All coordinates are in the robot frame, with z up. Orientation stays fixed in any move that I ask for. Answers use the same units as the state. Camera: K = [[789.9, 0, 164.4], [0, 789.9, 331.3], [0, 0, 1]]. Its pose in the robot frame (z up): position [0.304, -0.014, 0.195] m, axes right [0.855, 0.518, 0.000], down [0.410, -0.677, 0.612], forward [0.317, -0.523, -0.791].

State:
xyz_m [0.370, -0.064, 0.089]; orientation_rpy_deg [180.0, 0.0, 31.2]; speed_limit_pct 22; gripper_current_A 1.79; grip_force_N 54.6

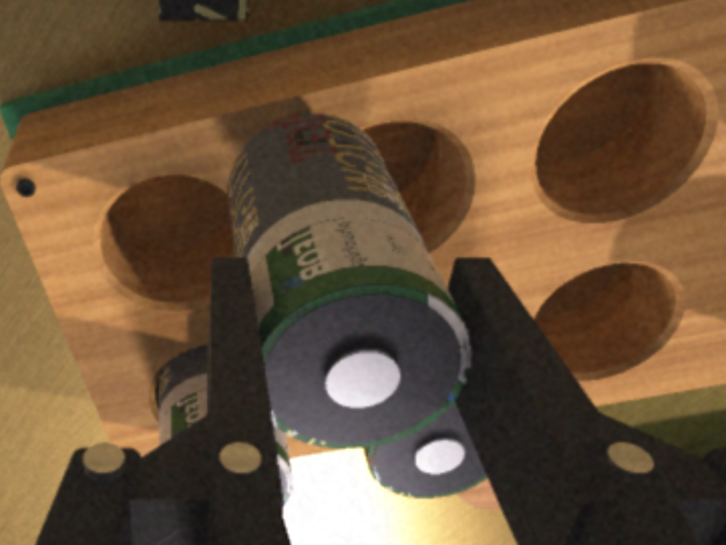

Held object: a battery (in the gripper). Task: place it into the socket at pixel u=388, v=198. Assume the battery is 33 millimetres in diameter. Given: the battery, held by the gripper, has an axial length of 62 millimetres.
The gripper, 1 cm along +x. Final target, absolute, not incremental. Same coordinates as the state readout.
[0.380, -0.064, 0.089]
